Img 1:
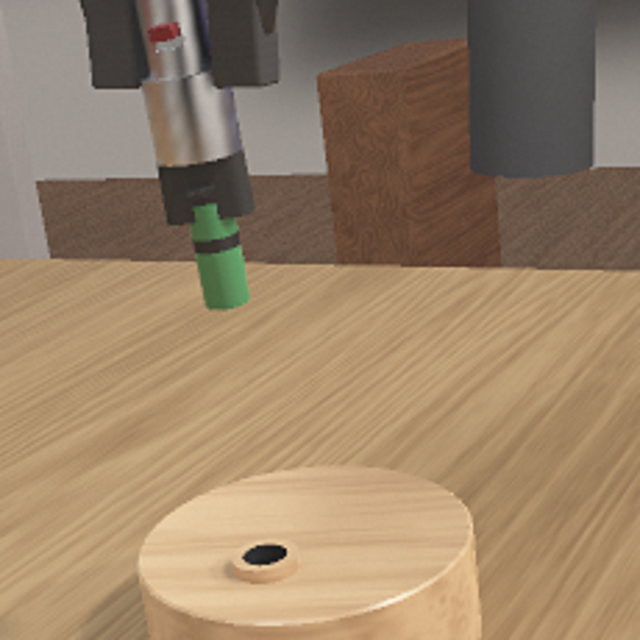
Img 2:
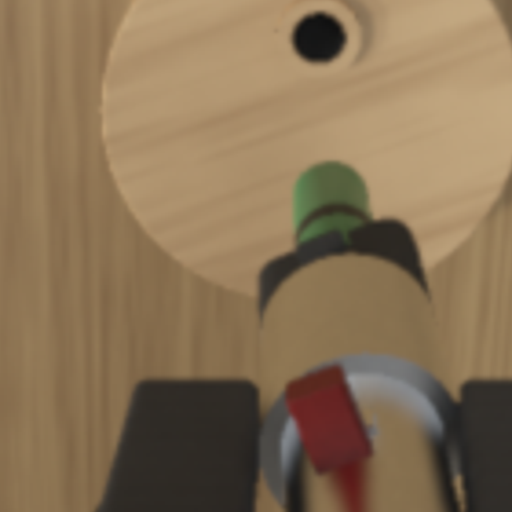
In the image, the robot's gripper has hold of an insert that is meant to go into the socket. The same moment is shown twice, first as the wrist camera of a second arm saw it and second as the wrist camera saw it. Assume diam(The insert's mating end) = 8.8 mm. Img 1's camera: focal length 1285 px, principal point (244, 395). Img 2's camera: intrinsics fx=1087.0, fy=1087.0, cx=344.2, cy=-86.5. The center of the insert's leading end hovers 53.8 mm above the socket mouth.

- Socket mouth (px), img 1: (264, 554)
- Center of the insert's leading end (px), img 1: (227, 303)
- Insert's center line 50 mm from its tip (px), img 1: (176, 34)
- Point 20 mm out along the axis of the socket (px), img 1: (251, 465)
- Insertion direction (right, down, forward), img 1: [0.14, 0.93, 0.34]
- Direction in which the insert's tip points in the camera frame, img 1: [0.17, 0.92, 0.36]
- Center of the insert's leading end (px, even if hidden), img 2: (329, 194)
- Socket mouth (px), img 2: (319, 38)
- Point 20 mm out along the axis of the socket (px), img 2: (322, 84)
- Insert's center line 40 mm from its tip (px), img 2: (359, 418)
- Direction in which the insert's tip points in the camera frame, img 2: [-0.07, -0.19, 0.98]
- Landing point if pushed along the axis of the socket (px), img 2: (318, 38)
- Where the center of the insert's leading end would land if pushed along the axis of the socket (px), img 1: (265, 554)

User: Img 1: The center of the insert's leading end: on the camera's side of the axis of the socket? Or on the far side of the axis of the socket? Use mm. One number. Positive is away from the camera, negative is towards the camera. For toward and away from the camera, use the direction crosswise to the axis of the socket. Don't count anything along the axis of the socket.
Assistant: 0

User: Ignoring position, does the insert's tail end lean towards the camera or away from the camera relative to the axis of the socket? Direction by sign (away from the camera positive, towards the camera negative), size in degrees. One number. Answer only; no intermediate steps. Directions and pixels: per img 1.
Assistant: -1

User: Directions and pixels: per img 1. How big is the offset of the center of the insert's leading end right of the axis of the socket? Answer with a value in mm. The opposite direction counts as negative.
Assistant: 0

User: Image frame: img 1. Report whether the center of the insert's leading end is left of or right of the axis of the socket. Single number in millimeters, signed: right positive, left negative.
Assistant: 0

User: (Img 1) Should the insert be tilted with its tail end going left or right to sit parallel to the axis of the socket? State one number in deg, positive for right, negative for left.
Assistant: 2

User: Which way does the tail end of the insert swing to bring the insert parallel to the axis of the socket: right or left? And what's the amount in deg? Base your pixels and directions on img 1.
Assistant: Right, 2°

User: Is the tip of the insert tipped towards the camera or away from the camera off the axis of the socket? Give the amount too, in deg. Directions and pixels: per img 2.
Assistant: Away, 2°

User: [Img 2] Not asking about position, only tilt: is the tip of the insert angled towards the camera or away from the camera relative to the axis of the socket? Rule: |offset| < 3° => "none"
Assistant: none
